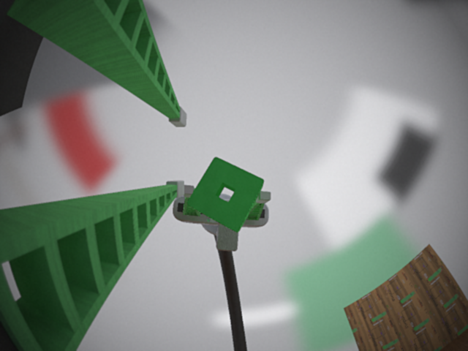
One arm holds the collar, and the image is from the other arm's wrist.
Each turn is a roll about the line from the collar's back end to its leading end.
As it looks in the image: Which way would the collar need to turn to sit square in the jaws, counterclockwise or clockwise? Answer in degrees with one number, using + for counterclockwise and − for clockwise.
25

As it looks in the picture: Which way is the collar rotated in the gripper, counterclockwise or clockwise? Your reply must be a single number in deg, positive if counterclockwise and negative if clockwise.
-25
